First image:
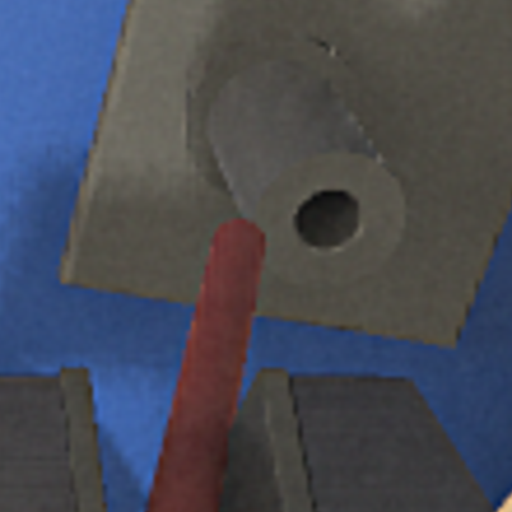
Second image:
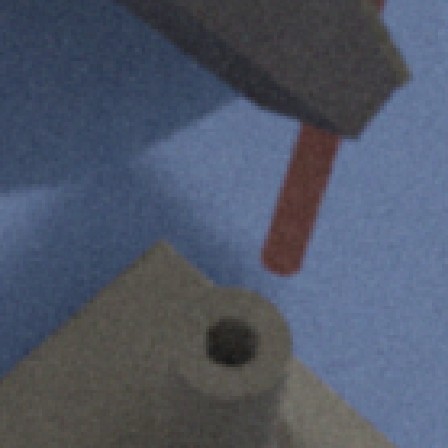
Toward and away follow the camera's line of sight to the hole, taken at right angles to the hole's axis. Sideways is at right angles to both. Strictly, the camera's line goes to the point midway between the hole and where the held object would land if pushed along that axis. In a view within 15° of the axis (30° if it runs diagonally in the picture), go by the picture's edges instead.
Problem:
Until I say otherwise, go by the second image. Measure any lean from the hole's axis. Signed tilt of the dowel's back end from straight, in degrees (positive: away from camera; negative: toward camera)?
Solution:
+13°
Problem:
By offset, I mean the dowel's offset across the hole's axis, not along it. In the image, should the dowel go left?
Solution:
Yes
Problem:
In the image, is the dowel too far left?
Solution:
No
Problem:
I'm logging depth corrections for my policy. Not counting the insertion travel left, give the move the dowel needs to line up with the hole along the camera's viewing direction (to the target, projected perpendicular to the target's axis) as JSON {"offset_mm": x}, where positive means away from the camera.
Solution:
{"offset_mm": -7.0}
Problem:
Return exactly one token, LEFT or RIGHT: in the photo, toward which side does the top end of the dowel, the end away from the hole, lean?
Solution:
RIGHT
